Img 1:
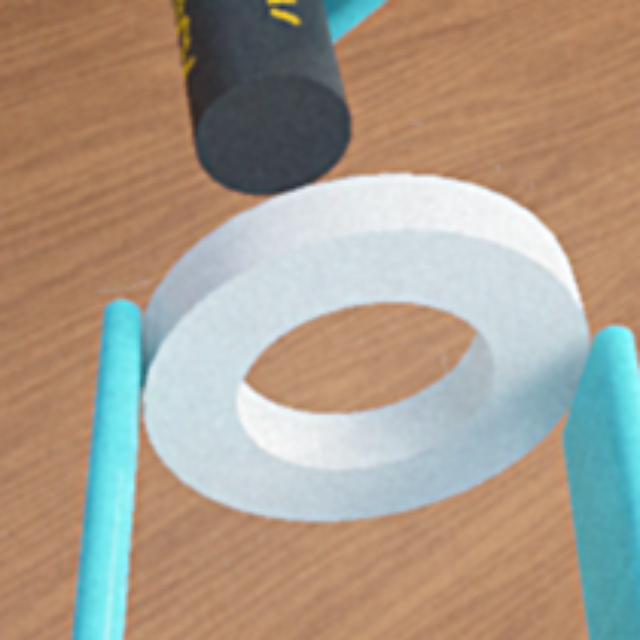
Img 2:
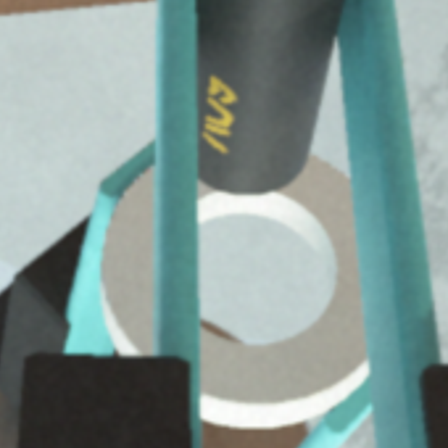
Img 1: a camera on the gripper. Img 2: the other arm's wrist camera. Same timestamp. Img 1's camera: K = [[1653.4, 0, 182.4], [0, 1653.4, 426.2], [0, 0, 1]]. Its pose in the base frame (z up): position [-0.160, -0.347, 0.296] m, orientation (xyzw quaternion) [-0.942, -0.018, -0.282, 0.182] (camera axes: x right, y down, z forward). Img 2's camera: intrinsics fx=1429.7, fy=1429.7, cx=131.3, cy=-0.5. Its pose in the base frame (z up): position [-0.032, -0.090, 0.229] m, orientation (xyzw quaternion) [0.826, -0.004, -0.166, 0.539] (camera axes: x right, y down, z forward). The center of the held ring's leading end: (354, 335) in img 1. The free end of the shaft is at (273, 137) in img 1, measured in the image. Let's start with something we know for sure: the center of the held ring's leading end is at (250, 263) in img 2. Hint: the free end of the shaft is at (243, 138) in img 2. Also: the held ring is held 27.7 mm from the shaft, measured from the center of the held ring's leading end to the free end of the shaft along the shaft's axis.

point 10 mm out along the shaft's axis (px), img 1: (286, 203)
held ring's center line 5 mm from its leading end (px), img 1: (363, 375)
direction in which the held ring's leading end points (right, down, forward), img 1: [-0.10, -0.78, 0.62]
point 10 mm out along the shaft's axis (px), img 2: (236, 180)
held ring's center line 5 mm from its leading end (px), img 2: (247, 280)
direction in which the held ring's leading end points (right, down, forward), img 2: [0.03, -0.62, -0.78]
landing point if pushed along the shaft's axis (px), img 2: (270, 156)
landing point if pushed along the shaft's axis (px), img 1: (311, 140)
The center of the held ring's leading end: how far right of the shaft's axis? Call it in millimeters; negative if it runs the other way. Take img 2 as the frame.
+3.7
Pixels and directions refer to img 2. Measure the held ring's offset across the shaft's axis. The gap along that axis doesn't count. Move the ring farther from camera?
Yes
